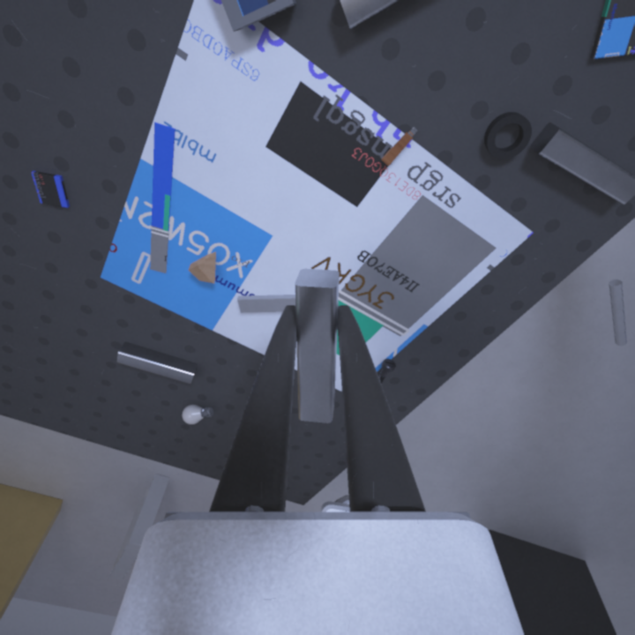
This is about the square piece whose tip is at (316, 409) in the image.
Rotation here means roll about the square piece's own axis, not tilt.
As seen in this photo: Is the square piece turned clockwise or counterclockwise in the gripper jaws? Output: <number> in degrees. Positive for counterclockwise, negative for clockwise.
-7.2
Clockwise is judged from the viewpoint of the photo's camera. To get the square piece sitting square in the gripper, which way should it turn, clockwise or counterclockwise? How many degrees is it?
counterclockwise, 7.2°
